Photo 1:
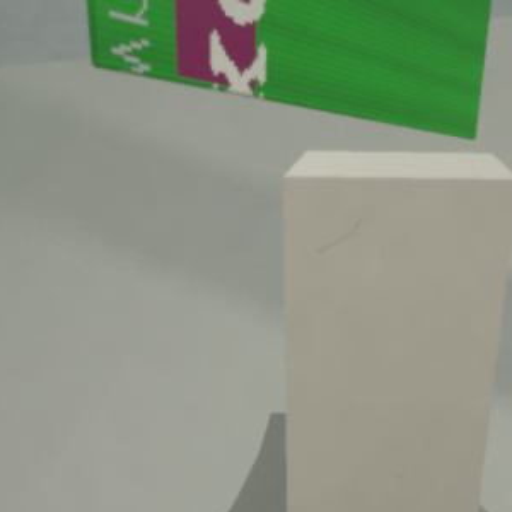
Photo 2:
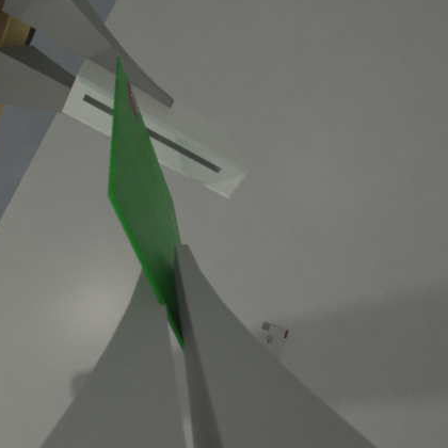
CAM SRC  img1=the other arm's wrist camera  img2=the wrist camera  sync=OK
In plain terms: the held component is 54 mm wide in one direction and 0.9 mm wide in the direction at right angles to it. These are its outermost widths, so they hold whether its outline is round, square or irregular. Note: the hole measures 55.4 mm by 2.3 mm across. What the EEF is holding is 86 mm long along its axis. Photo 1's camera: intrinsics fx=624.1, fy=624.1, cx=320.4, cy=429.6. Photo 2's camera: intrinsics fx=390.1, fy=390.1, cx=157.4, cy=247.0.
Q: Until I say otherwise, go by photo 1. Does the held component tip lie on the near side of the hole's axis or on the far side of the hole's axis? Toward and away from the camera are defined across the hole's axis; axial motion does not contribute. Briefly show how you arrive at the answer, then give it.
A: Photo 1: tip at x=345, y=115, hole at x=338, y=159
Photo 2: tip at x=148, y=136, hole at x=156, y=136
Let g be the gap along the axis, d the offset away from photo 1's camera, and s the offset to the right in photo 1
s ≈ 0.7 mm
In photo 1 it looks 3.9 mm out along the axis: 1.0 g - 0.01 d = 3.9
In photo 2 it looks -2.8 mm across the axis (right is positive): 0.74 d - 0.68 s = -2.8
Solving: g = 3.9 mm, d = -3.1 mm
=> near side
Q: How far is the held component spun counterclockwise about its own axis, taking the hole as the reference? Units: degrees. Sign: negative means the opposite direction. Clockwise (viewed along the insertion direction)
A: -41
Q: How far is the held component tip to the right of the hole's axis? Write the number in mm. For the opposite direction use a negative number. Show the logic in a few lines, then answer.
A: Tip at x=345, y=115, hole at x=338, y=159
Gap along the axis ≈ 3.9 mm
Pushed straight in, it lands at x=344, y=159
Its miss has a component of 6.9 px right
Scale that way ≈ 9.87 px/mm
Offset = 6.9 / 9.87 = 0.7 mm
=> 0.7
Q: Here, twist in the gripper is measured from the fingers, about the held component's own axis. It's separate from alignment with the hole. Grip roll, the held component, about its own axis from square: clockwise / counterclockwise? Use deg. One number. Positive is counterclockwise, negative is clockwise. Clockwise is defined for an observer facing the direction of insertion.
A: 20
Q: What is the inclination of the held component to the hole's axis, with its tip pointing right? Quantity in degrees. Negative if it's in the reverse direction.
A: -1
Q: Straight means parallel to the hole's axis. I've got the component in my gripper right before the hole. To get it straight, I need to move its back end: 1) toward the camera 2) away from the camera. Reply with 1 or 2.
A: 1
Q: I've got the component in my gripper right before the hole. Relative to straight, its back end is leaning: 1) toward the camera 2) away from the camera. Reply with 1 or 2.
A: 2
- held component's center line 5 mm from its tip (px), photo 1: x=348, y=56
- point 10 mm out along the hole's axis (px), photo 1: x=340, y=48
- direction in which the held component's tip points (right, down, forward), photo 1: [-0.04, 0.93, 0.36]
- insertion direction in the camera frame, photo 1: [-0.01, 0.92, 0.38]
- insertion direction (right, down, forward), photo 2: [-0.06, -0.57, 0.82]
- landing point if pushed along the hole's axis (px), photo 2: x=147, y=133
